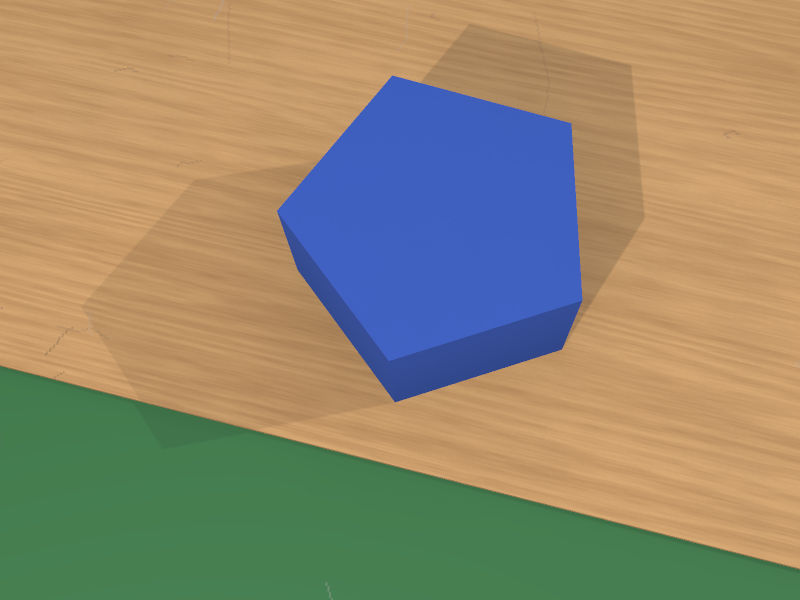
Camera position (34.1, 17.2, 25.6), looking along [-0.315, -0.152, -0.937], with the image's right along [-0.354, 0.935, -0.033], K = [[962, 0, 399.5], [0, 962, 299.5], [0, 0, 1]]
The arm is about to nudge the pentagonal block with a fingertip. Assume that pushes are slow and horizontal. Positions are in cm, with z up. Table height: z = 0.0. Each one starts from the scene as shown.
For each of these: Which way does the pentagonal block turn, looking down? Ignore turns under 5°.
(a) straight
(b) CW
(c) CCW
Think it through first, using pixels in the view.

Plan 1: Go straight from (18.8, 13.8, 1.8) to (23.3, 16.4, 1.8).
Center of mass: (441, 241)
Path: (502, 82) to (542, 245)
Looking along the push, its line passes 2.7 cm left of the center of mass.
Pushing on the left turns it clockwise.
Answer: b

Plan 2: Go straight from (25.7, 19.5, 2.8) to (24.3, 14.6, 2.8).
Center of mass: (441, 241)
Path: (638, 351) to (466, 240)
Looking along the push, its line passes 0.1 cm right of the center of mass.
That leaves almost no lever to turn it.
Answer: a
